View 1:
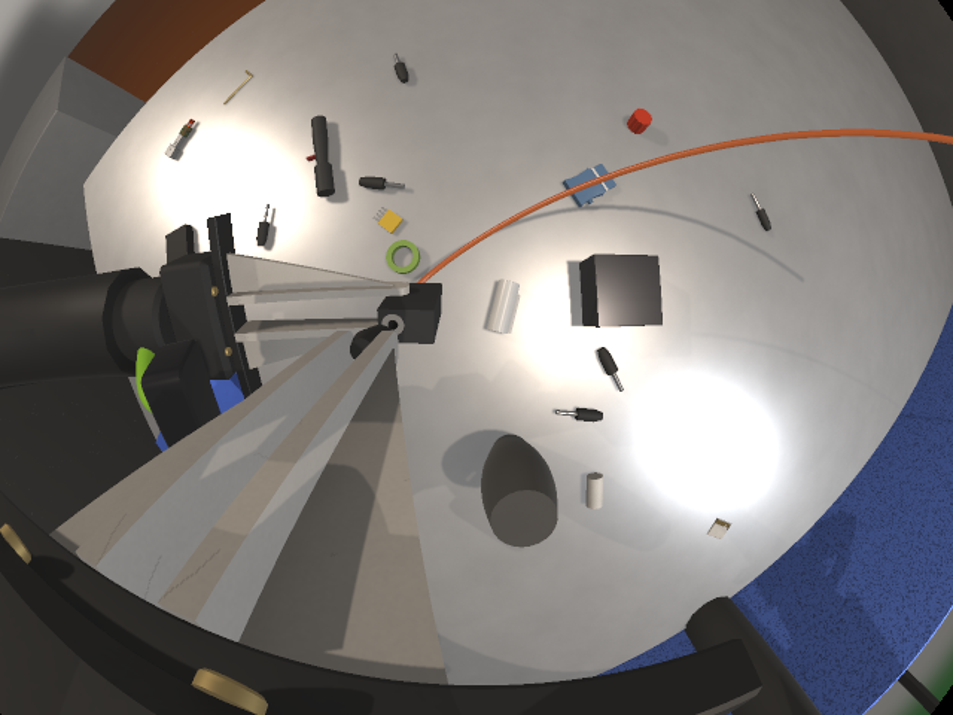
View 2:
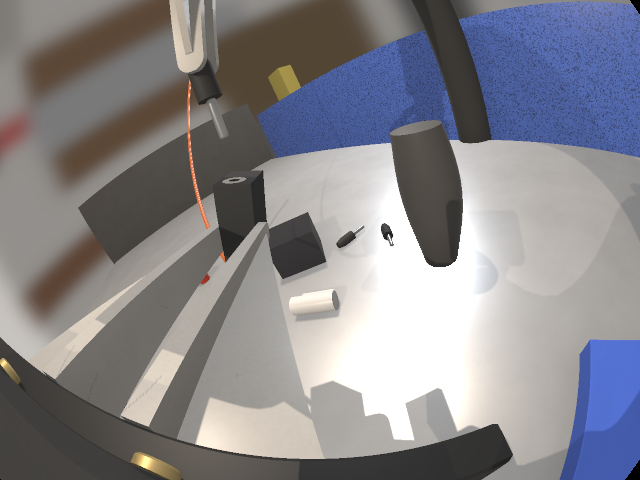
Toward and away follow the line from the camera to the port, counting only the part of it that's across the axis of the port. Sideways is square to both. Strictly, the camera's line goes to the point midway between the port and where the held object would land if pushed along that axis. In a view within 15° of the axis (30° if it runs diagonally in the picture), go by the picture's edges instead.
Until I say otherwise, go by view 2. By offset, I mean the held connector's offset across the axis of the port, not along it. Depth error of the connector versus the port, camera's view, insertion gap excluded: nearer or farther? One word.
farther
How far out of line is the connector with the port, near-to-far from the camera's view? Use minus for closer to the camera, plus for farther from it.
+4 mm
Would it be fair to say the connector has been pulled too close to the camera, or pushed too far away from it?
pushed
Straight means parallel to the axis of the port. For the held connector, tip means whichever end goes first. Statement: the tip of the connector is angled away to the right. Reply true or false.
true
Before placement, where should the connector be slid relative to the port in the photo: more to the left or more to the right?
It should be slid more to the right.
